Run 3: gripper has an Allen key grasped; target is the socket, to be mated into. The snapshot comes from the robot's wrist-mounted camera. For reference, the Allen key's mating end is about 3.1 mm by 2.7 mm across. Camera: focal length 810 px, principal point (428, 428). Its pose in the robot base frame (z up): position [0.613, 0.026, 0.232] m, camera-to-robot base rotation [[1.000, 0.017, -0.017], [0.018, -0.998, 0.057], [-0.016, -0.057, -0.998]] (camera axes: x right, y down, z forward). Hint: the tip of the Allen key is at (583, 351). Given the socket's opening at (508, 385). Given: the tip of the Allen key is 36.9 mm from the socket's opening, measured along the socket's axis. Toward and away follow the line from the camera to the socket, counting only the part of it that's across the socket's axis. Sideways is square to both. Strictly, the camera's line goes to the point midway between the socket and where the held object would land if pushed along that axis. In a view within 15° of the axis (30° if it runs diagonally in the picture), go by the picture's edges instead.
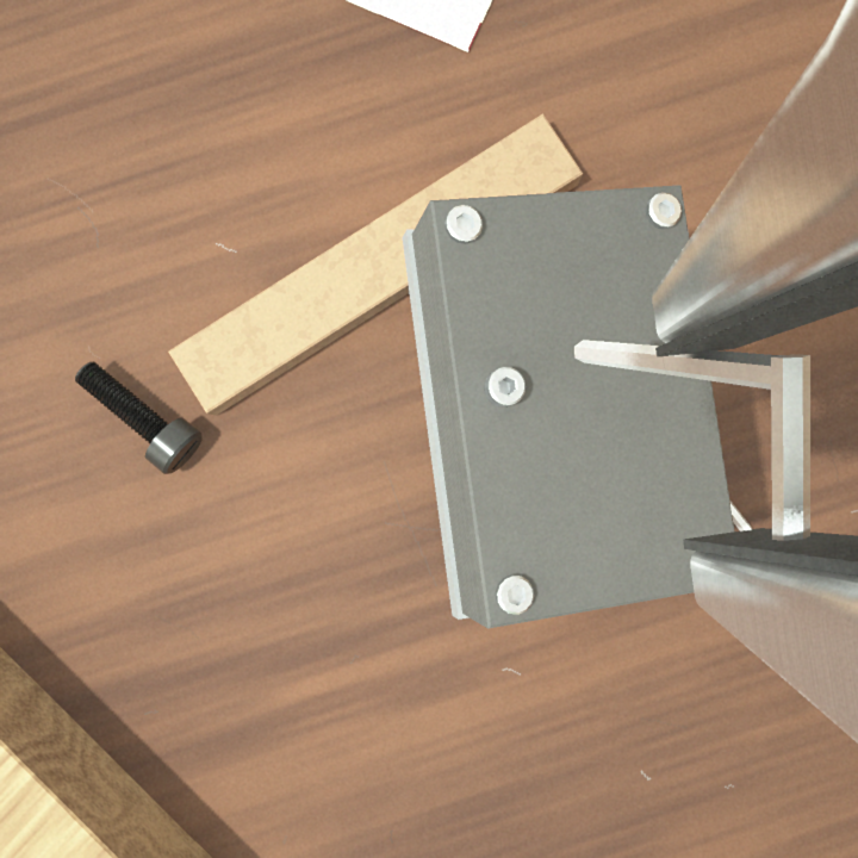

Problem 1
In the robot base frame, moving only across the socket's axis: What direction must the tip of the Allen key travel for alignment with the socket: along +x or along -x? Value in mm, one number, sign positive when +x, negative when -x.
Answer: 0.3
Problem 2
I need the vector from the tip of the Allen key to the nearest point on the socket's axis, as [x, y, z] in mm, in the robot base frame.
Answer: [0.3, 0.3, -0.1]
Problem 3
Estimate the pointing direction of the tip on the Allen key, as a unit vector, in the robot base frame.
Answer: [-0.25, 0.19, -0.95]
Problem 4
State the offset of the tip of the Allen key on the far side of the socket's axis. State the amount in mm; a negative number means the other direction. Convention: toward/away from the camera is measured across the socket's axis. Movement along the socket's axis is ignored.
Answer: -0.5
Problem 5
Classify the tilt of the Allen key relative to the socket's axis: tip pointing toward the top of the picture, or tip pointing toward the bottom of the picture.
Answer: up
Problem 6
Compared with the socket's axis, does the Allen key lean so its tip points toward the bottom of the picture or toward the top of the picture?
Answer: up
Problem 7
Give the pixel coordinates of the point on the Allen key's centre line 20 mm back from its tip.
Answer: (656, 359)
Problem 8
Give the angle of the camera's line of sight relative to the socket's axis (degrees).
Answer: 19 deg
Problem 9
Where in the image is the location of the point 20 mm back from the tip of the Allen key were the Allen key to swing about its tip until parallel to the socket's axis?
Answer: (649, 320)
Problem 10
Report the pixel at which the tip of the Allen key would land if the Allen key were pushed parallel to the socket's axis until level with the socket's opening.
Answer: (506, 387)
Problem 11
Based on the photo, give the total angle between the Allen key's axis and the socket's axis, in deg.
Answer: 13 deg
